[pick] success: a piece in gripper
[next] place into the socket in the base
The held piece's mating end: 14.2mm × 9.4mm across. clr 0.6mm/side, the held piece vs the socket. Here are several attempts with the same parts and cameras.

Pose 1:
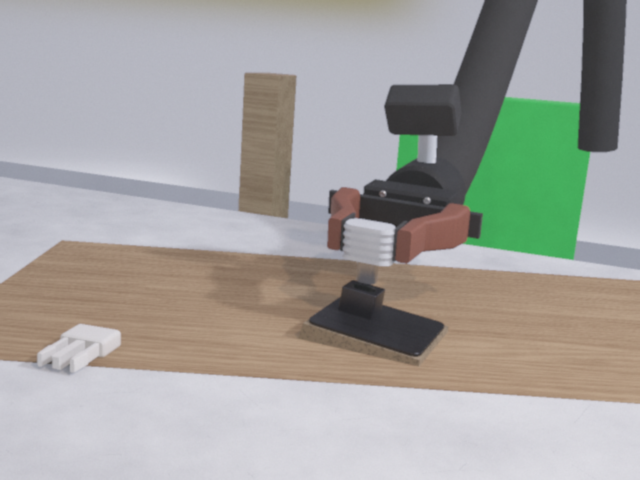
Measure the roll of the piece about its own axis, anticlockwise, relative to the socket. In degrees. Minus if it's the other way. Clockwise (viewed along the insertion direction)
0

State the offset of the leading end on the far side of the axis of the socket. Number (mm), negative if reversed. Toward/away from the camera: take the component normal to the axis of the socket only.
1

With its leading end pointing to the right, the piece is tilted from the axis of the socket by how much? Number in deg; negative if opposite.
6

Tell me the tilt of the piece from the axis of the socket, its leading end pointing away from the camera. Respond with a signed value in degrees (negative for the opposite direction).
4

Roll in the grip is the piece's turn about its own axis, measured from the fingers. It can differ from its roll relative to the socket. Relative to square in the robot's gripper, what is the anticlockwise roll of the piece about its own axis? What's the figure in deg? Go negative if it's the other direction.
0

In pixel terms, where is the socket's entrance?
[364, 287]

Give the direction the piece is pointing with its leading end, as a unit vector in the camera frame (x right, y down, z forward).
[-0.04, 0.94, 0.33]

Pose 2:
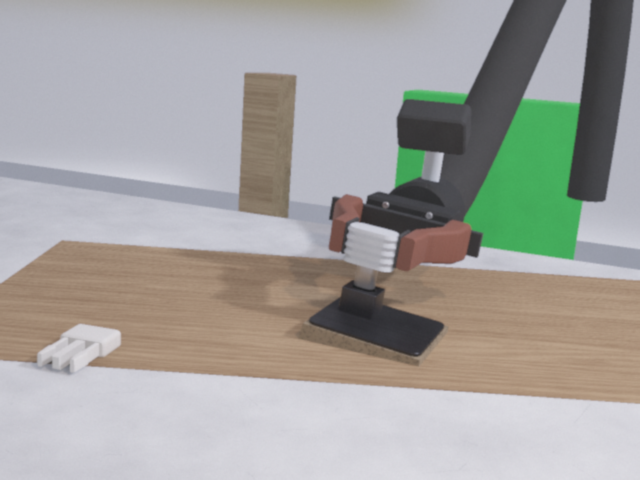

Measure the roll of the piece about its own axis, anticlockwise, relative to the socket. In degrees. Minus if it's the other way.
0

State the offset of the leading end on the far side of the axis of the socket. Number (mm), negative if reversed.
0

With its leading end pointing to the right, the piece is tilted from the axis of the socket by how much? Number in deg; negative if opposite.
0

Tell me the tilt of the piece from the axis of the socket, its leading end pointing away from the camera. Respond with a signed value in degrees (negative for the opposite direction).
0

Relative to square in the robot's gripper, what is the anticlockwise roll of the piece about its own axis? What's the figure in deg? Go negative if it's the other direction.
0

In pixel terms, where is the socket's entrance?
[364, 287]

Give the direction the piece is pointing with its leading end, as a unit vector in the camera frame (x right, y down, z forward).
[-0.15, 0.95, 0.27]

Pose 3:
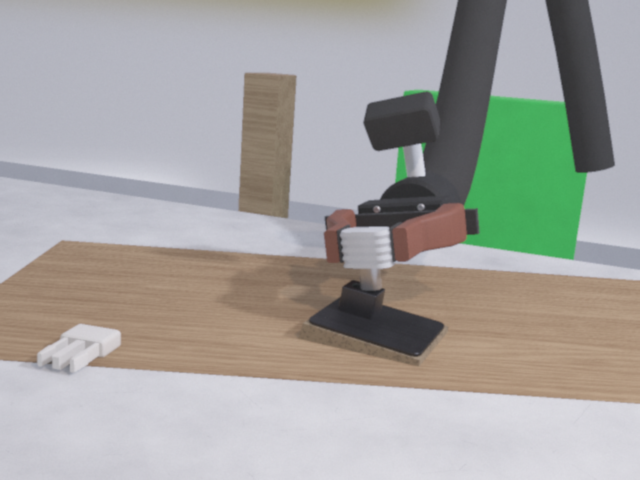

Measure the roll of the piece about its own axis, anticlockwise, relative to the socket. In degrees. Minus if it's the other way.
-6

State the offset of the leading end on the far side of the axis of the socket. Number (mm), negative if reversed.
-5

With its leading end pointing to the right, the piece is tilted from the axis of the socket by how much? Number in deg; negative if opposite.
16

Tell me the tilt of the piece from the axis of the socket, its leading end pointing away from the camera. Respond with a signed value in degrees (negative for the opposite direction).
-4

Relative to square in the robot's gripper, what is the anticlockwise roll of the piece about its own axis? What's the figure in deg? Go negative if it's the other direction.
-6

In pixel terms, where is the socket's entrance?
[364, 287]

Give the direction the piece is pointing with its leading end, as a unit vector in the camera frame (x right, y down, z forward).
[0.12, 0.98, 0.18]

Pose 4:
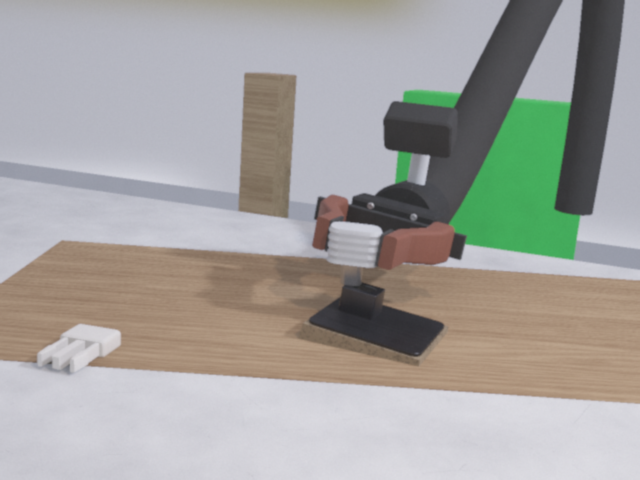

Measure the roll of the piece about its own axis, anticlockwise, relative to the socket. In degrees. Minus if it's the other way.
16

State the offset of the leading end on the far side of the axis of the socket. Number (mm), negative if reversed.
2

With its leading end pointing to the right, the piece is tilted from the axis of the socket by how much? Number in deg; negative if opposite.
4

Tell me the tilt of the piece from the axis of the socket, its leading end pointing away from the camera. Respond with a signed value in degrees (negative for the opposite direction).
4

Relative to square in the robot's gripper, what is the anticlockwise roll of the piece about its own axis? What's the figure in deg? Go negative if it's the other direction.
17

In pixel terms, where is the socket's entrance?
[364, 287]

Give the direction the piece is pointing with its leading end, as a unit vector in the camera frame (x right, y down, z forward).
[-0.07, 0.94, 0.34]

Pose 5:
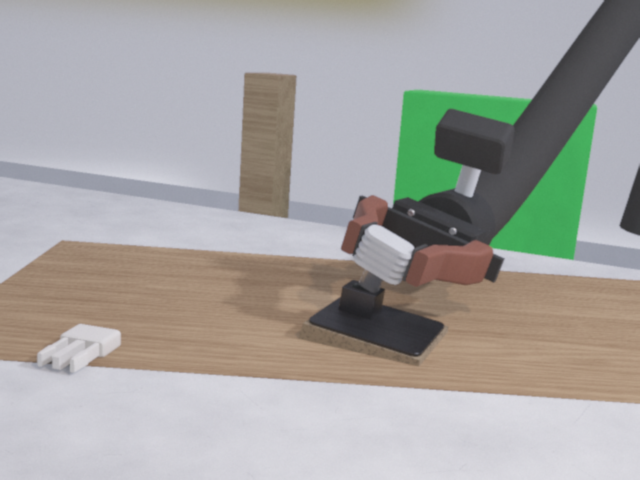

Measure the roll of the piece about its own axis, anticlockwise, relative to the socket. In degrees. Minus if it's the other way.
0

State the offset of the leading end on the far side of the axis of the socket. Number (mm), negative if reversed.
-3

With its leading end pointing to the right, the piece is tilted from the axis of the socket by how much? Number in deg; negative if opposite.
-13

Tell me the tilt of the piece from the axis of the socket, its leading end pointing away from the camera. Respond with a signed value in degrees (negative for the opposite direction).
16

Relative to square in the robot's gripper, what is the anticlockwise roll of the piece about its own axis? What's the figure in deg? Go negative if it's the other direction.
7

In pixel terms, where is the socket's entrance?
[364, 287]

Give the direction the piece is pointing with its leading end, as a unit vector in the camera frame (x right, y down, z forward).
[-0.33, 0.78, 0.53]

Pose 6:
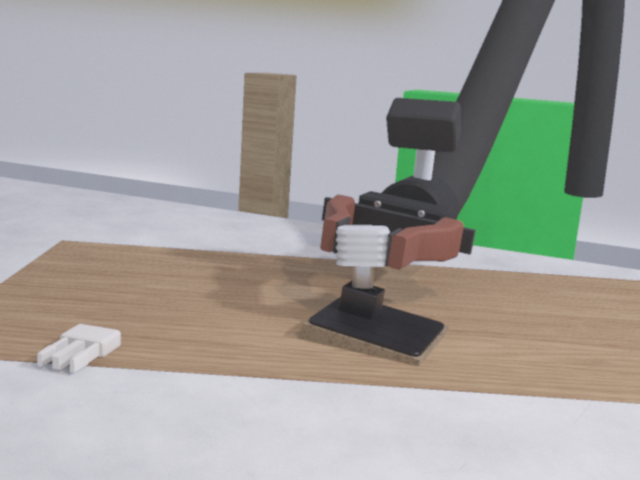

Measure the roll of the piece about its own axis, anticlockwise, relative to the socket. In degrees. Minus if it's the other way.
17

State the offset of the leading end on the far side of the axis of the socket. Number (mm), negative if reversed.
-2

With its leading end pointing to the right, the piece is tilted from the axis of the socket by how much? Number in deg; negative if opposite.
10

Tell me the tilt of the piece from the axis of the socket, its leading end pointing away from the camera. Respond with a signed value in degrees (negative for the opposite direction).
-3

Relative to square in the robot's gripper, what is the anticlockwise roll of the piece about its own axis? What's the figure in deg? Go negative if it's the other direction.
17

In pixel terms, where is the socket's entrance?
[364, 287]

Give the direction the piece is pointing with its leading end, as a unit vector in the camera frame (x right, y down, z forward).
[0.01, 0.98, 0.20]
